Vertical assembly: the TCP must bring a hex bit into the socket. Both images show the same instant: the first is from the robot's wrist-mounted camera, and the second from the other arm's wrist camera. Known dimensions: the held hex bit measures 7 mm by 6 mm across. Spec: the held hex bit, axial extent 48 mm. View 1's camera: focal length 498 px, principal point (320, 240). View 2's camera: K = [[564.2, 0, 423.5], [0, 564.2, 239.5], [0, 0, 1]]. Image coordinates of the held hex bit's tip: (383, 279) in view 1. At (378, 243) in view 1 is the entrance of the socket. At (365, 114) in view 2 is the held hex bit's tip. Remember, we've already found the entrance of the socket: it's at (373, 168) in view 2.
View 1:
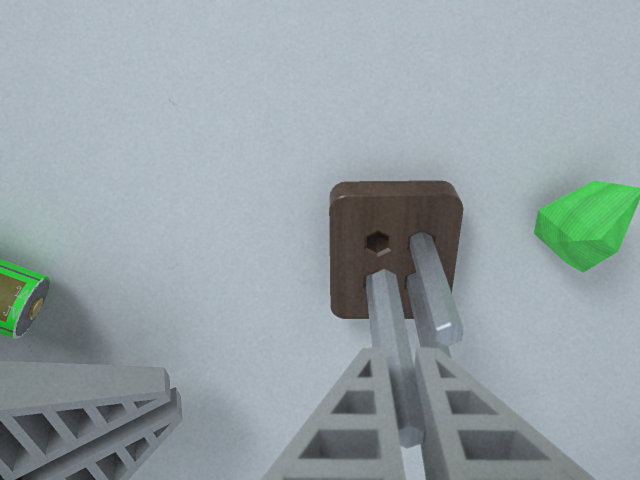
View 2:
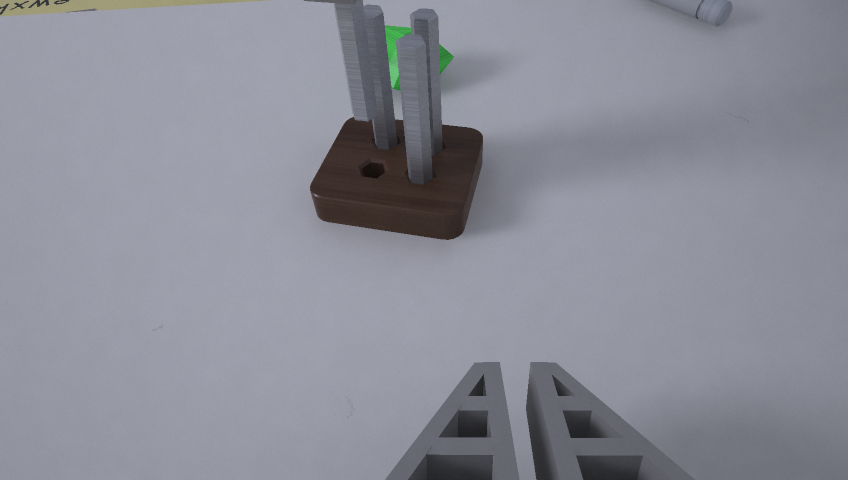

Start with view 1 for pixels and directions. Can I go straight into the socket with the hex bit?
Yes. It's lined up and straight, so guide it straight in.
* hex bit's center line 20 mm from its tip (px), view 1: (391, 330)
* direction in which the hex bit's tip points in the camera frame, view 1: [0.02, -0.50, 0.87]
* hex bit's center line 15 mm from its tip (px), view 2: (357, 62)
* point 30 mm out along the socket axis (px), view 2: (358, 73)
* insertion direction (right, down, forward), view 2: [0.05, 0.66, 0.75]
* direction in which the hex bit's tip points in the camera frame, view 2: [0.05, 0.66, 0.75]
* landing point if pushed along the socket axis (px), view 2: (373, 168)
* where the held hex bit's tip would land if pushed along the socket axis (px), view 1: (377, 243)
